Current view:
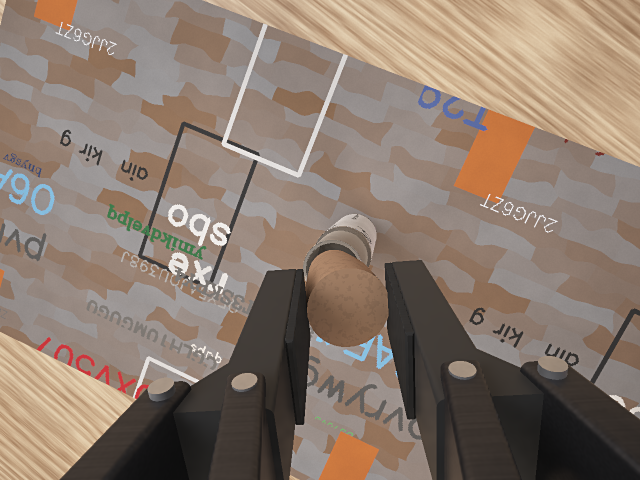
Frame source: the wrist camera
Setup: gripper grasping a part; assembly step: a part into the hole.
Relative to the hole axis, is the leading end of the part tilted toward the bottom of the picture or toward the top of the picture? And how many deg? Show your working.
Leading end at (333, 273)
30 mm back along its center line: (347, 305)
If it were straight, that would be at (320, 295)
The difference has a component of 9.7 px toward the bottom of the picture
At about 3.38 px/mm, that's 9.7 / 3.38 = 2.9 mm
Its tail end leans asin(2.9 / 30) = 6° that way, so its leading end points toward the top of the picture
Answer: Up, 6°
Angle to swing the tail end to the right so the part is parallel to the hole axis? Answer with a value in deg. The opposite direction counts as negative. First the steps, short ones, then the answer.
Leading end at (333, 273)
30 mm back along its center line: (347, 305)
If it were straight, that would be at (320, 295)
The difference has a component of 27.1 px to the right
At about 3.45 px/mm, that's 27.1 / 3.45 = 7.9 mm
Its tail end leans asin(7.9 / 30) = 15° that way, so its leading end points to the left
Answer: -15
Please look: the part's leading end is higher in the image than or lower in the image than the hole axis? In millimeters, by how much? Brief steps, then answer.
Leading end at (333, 273), hole at (332, 270)
Gap along the axis ≈ 33.0 mm
Pushed straight in, it lands at (343, 257)
Its miss has a component of 12.9 px toward the top of the picture
Scale that way ≈ 2.31 px/mm
Offset = 12.9 / 2.31 = 5.6 mm
Answer: Higher, 5.6 mm
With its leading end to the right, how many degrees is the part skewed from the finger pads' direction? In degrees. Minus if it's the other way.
-8
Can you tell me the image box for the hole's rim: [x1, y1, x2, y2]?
[306, 243, 360, 296]
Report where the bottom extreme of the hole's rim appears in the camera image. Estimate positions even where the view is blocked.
(332, 296)
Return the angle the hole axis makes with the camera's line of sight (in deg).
14°
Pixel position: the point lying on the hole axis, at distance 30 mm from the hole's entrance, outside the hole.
(322, 286)
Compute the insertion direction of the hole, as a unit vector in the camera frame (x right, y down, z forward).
[0.17, -0.13, 0.98]
